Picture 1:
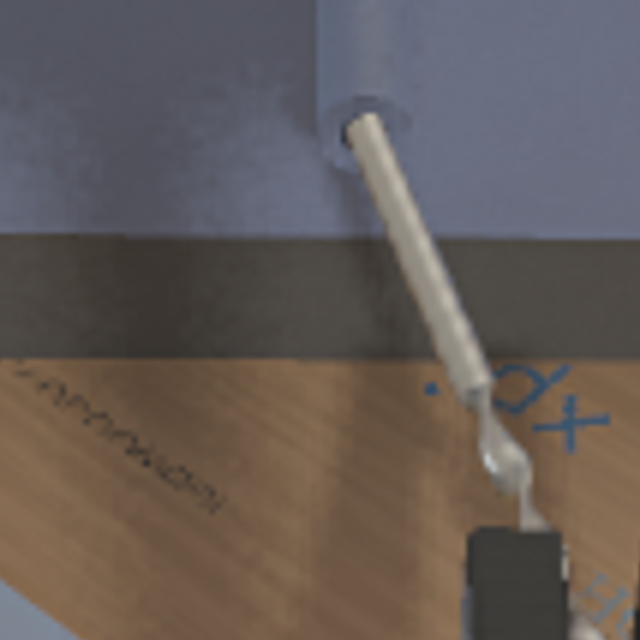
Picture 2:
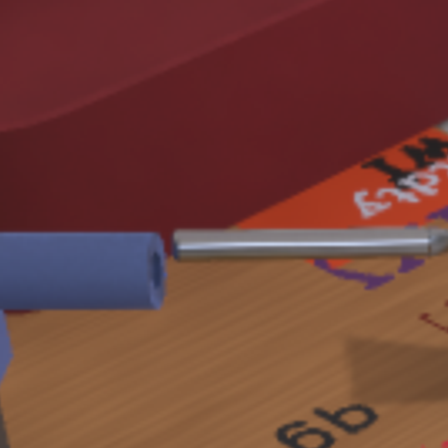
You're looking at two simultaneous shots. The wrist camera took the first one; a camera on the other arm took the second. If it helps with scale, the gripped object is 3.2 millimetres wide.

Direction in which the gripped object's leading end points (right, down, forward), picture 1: [-0.30, -0.85, 0.43]
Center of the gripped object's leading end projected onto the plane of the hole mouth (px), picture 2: x=152, y=246
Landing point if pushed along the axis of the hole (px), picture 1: x=363, y=106
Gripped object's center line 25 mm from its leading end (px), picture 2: x=415, y=242
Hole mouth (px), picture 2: x=156, y=270
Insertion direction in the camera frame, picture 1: [0.02, -0.80, 0.60]
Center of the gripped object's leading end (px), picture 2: x=173, y=246
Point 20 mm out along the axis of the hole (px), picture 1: x=365, y=315
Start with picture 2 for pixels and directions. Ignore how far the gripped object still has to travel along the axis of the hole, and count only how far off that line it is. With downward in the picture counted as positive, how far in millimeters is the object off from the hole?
-2 mm
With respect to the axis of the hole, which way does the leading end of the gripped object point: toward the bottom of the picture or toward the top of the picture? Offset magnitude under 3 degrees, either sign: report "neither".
neither
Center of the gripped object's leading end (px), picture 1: x=363, y=125
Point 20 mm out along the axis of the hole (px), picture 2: x=351, y=269
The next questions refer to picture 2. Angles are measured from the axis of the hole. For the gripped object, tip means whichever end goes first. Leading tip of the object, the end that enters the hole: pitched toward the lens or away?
Toward the lens
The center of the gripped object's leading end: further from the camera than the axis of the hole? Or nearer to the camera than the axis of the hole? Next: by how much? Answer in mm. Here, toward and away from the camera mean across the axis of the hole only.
Nearer, 2 mm
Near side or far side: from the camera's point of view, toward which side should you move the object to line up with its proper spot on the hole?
Far side
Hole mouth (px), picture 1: x=365, y=135
